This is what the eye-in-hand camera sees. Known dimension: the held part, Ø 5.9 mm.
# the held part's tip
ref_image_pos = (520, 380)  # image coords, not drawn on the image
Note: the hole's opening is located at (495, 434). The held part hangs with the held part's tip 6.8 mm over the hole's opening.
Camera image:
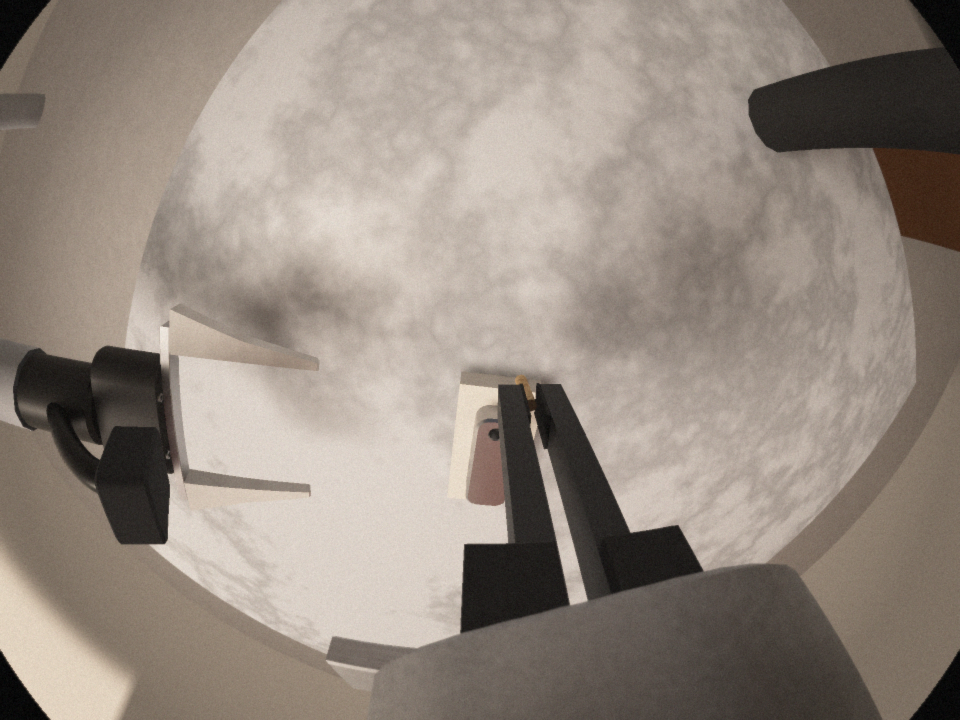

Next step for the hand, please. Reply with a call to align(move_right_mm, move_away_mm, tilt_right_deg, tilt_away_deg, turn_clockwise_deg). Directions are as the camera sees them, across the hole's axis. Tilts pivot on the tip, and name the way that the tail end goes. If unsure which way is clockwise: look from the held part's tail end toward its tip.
align(-17.1, 35.4, -2, 2, 0)
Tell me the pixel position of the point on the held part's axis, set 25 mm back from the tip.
(528, 402)
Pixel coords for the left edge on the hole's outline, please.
(489, 435)
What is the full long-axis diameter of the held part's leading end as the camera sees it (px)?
12 px
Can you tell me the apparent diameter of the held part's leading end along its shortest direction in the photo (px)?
11 px
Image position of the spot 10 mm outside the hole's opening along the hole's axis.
(496, 445)
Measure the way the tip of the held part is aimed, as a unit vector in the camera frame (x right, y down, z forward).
[-0.03, -0.34, 0.94]
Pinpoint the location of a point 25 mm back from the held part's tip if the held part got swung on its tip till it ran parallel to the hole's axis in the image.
(526, 404)
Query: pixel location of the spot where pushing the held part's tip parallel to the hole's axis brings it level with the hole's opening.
(519, 374)
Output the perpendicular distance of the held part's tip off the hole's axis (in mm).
39.3 mm
